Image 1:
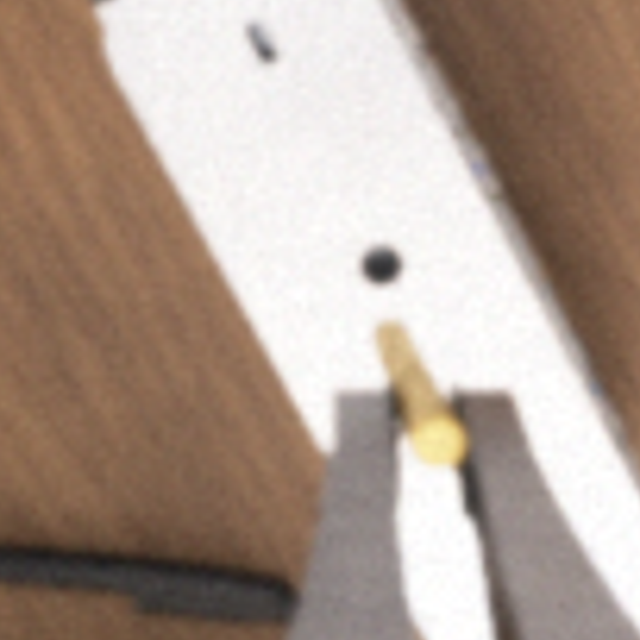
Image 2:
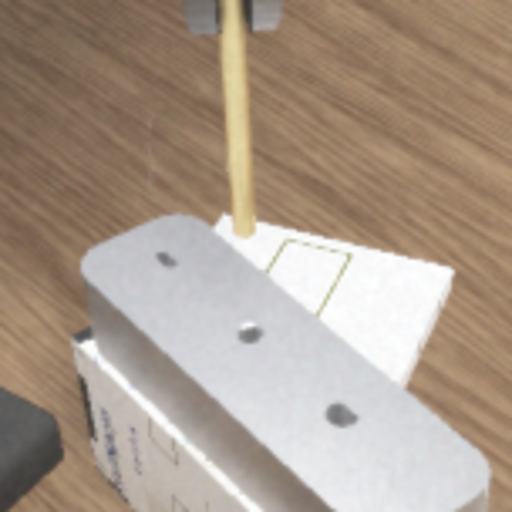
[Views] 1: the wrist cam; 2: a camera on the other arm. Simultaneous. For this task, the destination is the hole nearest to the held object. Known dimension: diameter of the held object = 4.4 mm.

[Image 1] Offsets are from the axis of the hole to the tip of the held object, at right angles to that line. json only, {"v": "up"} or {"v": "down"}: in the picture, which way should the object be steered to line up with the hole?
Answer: {"v": "up"}
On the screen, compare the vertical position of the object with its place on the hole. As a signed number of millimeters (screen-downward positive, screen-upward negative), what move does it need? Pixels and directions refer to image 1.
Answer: -1.2 mm
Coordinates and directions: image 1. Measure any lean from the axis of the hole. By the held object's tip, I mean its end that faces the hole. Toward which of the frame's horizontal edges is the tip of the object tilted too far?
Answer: Toward the bottom edge
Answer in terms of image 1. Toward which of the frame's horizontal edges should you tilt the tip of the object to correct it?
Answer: Toward the top edge
